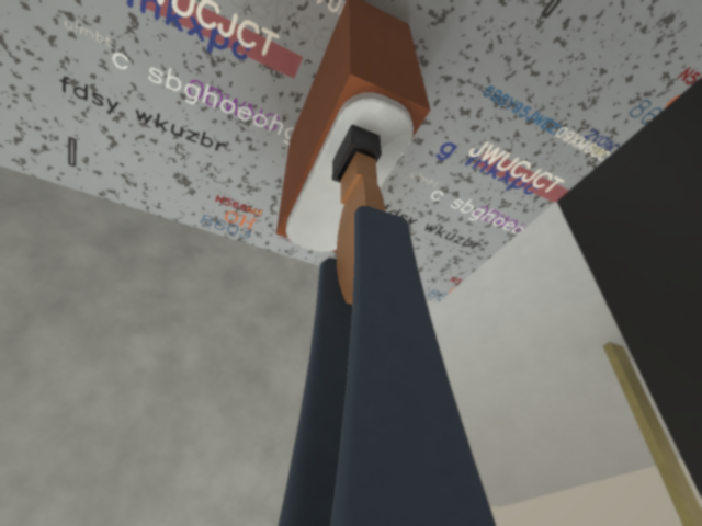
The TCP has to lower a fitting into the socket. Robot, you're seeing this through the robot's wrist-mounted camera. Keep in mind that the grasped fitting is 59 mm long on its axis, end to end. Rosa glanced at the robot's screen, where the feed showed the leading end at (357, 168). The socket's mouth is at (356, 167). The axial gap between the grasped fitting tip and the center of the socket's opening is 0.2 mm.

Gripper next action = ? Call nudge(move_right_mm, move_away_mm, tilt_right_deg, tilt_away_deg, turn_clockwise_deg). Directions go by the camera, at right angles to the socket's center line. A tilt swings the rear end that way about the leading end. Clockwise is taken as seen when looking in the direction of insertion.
nudge(-0.6, -0.4, 0, 0, 0)
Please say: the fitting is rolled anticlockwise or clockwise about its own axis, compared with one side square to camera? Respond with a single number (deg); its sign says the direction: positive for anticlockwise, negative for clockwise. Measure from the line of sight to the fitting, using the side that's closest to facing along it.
-27
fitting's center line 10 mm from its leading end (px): (358, 185)
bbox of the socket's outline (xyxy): [336, 146, 377, 187]
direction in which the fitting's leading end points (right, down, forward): [-0.01, -0.76, 0.65]
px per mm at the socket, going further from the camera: 2.1
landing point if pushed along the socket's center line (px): (357, 168)
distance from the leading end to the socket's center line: 1 mm
